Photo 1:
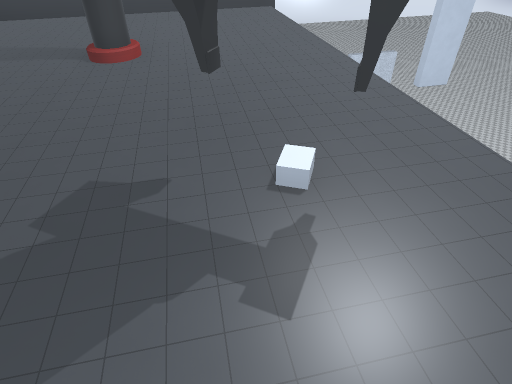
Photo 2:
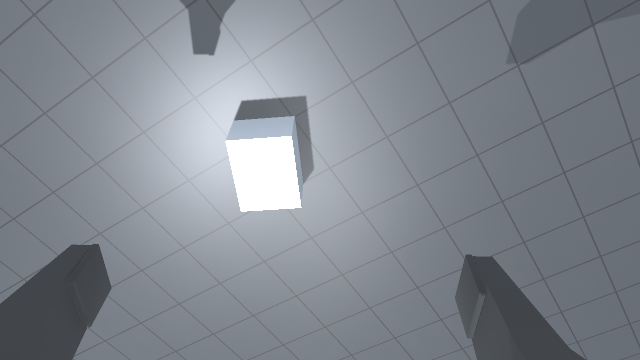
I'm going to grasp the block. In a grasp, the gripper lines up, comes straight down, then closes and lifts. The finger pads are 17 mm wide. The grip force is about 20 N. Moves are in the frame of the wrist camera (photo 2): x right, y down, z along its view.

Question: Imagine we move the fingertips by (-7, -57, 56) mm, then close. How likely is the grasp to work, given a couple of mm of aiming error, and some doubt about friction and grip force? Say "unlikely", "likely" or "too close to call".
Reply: unlikely

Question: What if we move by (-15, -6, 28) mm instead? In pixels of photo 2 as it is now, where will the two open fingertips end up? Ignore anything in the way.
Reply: (99, 235) and (393, 243)

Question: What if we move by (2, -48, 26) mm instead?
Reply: (147, 114) and (444, 123)

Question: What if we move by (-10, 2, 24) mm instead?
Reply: (108, 259) and (409, 267)

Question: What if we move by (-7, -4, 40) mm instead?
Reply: (135, 235) and (408, 243)

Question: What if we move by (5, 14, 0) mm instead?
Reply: (122, 312) and (475, 322)

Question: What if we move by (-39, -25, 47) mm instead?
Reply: (61, 180) and (324, 187)
